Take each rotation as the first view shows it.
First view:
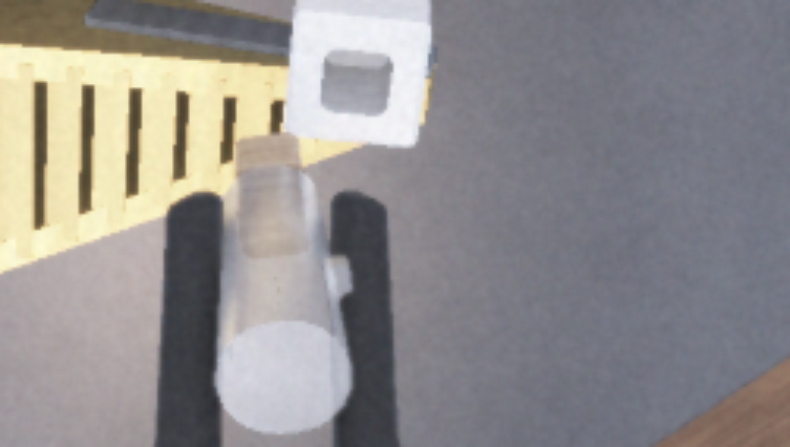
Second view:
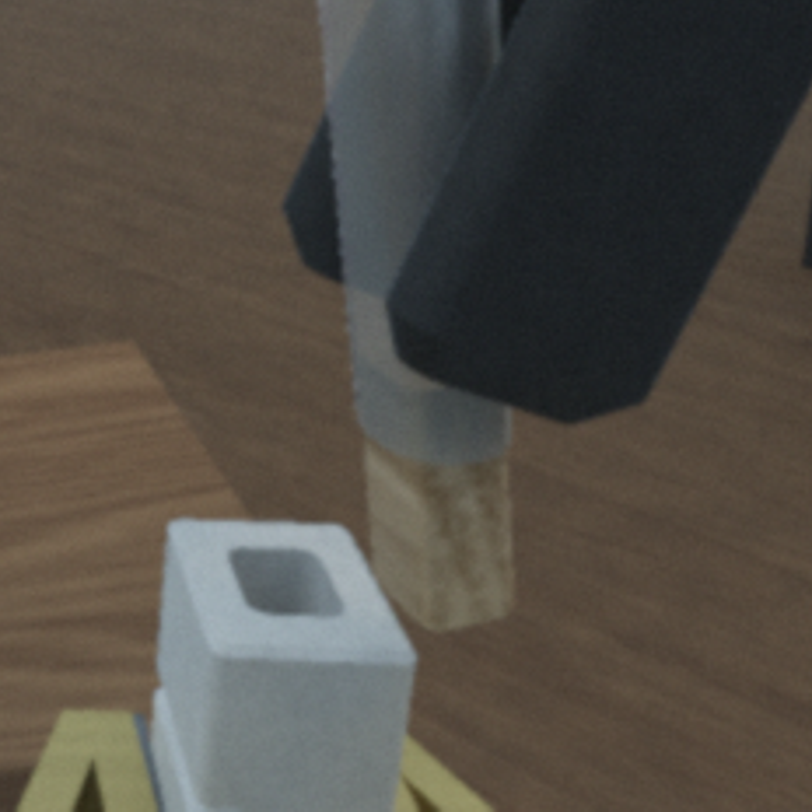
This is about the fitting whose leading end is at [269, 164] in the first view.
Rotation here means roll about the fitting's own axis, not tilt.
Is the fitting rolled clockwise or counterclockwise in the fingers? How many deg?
Counterclockwise, 6 degrees
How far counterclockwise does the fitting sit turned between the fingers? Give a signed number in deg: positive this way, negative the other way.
6
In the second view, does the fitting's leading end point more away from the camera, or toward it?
Away
